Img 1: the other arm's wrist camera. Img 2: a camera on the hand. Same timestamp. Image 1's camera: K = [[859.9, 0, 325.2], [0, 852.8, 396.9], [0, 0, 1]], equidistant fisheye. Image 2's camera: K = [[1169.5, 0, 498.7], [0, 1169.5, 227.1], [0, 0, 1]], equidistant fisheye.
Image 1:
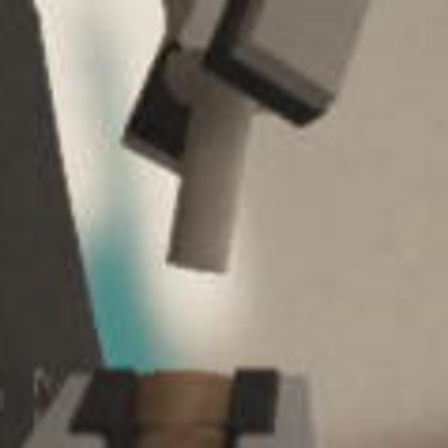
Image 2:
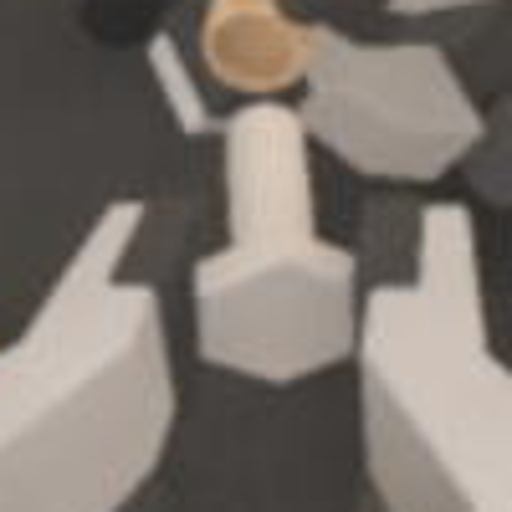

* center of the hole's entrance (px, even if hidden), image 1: [185, 376]
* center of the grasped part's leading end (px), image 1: [196, 267]
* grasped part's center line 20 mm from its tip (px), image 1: [216, 143]
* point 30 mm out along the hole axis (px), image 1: [192, 194]
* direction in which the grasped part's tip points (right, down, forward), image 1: [-0.14, 0.99, 0.00]
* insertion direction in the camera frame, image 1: [0.00, 0.99, -0.14]
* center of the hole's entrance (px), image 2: [253, 52]
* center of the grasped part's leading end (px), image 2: [263, 134]
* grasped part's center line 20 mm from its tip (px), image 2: [273, 242]
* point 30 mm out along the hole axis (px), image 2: [217, 203]
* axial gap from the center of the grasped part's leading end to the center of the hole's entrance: 16.5 mm
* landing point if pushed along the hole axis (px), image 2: [280, 56]
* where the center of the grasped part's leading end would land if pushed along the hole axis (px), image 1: [192, 373]

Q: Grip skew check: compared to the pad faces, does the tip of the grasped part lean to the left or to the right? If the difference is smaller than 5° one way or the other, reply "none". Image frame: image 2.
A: left

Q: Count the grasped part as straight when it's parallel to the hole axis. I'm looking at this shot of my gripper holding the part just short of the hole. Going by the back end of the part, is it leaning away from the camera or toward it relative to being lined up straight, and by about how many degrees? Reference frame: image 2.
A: Toward the camera, 5°

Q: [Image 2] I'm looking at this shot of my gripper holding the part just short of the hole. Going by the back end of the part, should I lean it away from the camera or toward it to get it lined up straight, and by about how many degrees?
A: Away from the camera, 5°

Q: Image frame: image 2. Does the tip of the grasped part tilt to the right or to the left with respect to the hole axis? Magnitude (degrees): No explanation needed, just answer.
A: 10° left
